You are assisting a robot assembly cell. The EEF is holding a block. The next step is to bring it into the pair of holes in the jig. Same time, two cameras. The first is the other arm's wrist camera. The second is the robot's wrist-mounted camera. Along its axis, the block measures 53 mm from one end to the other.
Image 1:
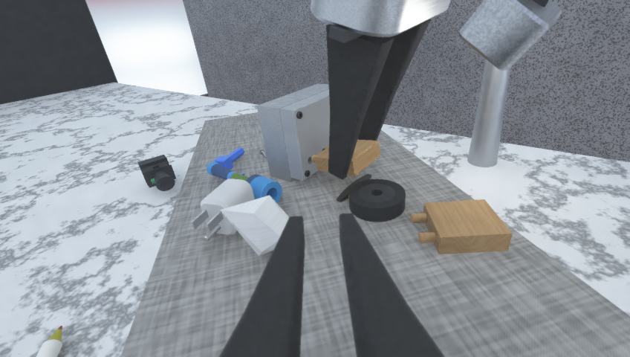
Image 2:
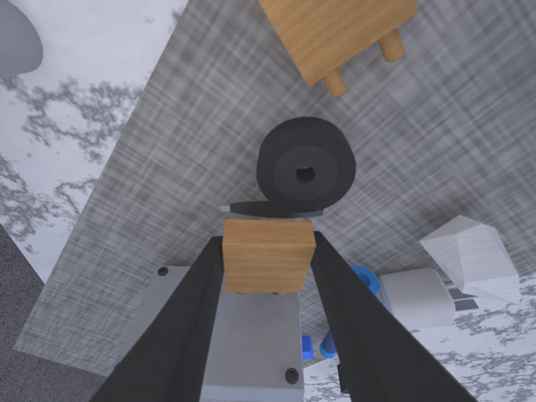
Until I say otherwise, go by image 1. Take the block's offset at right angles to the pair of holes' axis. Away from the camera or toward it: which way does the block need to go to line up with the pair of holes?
away
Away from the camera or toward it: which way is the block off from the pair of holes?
toward
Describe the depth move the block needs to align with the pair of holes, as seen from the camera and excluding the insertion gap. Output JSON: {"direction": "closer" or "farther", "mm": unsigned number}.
{"direction": "farther", "mm": 4.4}
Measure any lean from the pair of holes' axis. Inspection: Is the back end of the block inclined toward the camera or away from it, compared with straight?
The back end is inclined 8° toward the camera.
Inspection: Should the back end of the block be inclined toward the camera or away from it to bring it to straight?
The back end should be inclined 8° away from the camera.
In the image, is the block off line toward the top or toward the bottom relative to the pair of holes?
Toward the top
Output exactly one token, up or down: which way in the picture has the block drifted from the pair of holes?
up
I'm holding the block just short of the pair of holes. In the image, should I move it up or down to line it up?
down
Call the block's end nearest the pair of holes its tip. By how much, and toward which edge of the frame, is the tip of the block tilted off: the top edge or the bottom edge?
4° toward the bottom edge
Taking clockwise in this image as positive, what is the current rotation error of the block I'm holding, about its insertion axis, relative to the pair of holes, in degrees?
-5°
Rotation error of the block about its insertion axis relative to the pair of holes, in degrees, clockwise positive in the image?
-5
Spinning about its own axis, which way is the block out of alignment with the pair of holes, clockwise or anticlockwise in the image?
It's out anticlockwise.
